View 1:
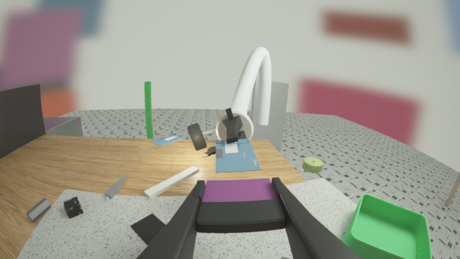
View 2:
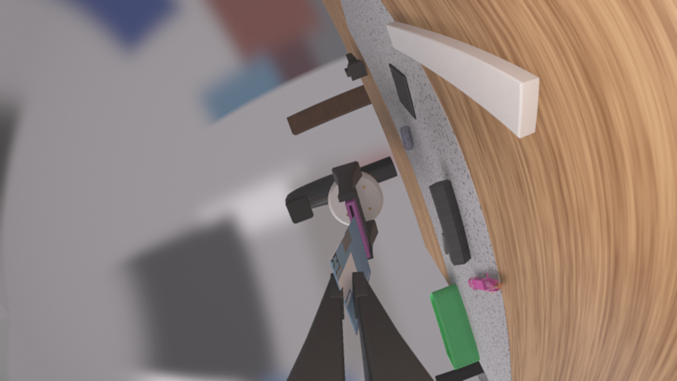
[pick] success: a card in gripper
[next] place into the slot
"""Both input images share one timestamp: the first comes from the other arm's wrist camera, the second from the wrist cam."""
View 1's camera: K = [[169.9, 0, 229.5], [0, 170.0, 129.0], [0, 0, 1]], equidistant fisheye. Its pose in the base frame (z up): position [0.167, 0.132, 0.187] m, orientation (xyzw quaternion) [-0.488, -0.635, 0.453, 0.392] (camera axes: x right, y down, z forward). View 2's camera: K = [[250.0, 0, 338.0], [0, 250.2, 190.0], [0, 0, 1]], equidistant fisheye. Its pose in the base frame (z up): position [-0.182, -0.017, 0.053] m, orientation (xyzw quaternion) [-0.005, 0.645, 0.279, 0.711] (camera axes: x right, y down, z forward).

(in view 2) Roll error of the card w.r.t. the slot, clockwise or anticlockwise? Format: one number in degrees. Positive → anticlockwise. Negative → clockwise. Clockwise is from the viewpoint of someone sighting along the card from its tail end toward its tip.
0
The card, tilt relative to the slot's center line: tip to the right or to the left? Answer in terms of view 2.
Right
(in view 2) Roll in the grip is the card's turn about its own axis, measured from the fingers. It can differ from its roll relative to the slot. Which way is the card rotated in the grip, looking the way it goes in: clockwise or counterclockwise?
counterclockwise
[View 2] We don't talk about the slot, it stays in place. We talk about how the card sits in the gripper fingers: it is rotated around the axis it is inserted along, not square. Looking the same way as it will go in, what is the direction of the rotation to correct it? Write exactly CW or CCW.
CW
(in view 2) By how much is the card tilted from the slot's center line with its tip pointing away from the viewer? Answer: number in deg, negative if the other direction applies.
2
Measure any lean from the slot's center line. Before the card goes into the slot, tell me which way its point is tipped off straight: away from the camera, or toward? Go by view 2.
Away
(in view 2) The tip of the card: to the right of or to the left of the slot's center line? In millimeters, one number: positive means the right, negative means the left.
4
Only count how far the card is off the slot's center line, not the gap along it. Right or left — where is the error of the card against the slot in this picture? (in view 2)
Right
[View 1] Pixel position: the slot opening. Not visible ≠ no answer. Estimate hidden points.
[238, 183]
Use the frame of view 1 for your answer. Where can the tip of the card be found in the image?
[238, 171]
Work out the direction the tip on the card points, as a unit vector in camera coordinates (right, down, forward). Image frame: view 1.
[0.07, 0.38, -0.92]
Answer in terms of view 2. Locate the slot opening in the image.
[358, 231]
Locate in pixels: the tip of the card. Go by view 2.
[362, 245]
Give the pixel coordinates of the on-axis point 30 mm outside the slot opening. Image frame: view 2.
[358, 244]
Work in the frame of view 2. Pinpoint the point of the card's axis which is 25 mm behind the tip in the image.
[359, 257]
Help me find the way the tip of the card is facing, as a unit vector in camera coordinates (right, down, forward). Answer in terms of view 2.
[0.21, -0.18, 0.96]
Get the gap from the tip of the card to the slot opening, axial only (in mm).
31 mm
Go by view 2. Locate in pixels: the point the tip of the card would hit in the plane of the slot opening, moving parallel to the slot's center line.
[361, 232]
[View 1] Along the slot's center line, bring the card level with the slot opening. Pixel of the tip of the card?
[239, 186]
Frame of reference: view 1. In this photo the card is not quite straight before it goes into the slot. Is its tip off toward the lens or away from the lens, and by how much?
Away from the lens, 8°
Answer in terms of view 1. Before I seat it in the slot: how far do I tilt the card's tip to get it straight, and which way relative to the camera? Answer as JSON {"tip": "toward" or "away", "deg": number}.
{"tip": "toward", "deg": 8}
